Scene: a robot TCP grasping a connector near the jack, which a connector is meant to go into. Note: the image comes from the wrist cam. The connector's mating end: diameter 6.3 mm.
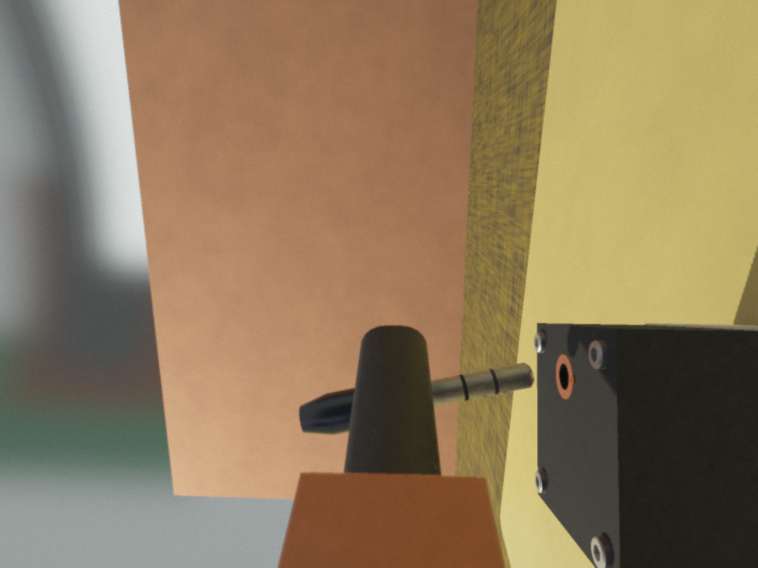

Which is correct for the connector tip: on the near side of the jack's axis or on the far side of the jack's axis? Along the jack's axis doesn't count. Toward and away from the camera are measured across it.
Near side
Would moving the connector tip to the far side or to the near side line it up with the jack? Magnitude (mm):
1.1 mm to the far side
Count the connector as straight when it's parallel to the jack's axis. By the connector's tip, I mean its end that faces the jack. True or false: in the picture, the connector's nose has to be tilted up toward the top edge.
False
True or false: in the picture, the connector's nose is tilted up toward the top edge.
True
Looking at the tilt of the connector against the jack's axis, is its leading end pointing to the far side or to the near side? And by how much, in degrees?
0 deg
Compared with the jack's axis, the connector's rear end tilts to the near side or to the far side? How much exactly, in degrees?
0 deg
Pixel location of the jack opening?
[564, 376]
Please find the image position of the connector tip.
[530, 374]
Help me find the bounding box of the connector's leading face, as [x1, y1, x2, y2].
[527, 365, 534, 383]
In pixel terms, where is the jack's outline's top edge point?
[563, 363]
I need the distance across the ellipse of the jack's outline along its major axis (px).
27
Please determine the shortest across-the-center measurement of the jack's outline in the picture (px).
10
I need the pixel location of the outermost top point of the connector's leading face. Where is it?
[528, 365]
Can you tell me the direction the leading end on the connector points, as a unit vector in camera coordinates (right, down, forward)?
[0.98, -0.19, 0.00]
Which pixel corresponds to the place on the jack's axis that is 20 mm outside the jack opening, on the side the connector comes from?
[483, 374]
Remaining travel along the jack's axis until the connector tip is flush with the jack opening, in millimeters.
8.5 mm
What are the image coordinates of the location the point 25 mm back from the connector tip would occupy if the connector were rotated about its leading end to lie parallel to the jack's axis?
[429, 372]
